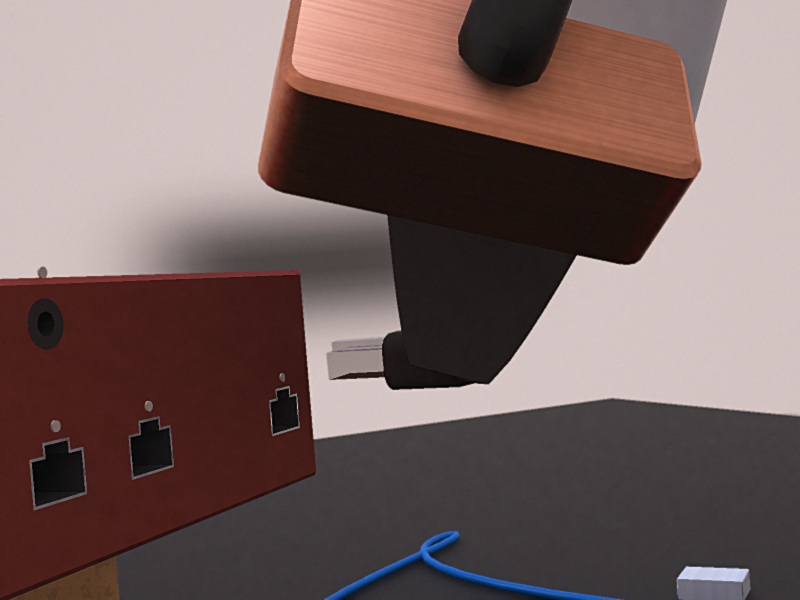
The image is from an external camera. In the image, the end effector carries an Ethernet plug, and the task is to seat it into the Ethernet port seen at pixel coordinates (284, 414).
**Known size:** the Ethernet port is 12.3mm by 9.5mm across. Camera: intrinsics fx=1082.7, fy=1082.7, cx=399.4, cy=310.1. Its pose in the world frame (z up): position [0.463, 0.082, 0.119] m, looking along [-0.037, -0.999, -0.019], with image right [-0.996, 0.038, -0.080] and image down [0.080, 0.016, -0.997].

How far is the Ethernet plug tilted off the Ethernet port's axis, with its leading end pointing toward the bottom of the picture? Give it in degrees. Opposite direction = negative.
0

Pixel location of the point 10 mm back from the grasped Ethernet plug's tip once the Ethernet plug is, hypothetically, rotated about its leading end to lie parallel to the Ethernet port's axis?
(374, 361)

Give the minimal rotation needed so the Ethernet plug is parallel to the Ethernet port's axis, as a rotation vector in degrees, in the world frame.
[0, 0, 0]

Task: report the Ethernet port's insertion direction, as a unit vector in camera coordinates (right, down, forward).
[-0.92, 0.07, 0.39]

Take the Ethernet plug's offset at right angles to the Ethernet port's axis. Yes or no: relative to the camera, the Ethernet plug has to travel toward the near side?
Yes

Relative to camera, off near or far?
Far

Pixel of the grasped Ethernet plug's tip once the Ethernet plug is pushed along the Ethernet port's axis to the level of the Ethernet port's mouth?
(311, 364)

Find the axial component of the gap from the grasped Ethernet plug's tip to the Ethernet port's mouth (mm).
7.1

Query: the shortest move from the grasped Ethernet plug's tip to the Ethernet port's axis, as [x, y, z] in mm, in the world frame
[6.6, 14.0, -10.2]

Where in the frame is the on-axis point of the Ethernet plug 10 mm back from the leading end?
(374, 361)

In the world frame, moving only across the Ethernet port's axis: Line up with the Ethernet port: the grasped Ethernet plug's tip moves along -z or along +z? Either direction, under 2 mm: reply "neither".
-z

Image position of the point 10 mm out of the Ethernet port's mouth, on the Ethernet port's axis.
(322, 413)
